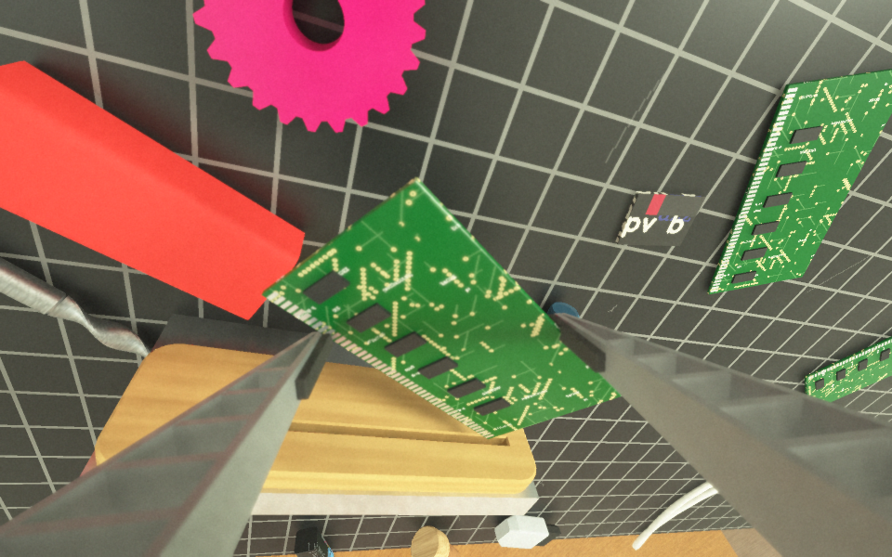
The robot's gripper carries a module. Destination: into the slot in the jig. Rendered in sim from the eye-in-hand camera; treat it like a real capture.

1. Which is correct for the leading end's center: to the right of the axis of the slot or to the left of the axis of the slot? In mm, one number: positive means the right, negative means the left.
-3.7
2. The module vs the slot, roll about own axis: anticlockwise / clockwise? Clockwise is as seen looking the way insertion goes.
clockwise
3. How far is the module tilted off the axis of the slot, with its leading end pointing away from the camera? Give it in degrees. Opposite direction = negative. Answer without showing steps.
1
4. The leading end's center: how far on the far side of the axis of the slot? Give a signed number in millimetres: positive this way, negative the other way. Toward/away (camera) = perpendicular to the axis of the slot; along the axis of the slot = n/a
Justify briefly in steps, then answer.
Leading end at [397, 379], slot at [385, 432]
Gap along the axis ≈ 29.4 mm
Pushed straight in, it lands at [372, 435]
Its miss has a component of 8.6 px nearer to the camera
Scale that way ≈ 2.45 px/mm
Offset = 8.6 / 2.45 = 3.5 mm
Final answer: -3.5
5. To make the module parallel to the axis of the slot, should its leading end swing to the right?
yes
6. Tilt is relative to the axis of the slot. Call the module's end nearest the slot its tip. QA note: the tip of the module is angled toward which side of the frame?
Left
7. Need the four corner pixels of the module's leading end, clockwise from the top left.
[271, 296], [483, 432], [483, 437], [269, 301]
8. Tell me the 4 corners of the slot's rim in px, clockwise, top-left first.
[238, 416], [503, 437], [505, 444], [235, 425]
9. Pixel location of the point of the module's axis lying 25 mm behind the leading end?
[460, 350]
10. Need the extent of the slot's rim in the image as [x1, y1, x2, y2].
[235, 416, 505, 444]
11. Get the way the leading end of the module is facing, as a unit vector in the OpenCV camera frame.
[-0.78, 0.44, 0.45]
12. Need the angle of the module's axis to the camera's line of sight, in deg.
51°
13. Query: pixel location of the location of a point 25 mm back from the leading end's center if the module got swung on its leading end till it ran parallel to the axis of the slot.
[423, 321]
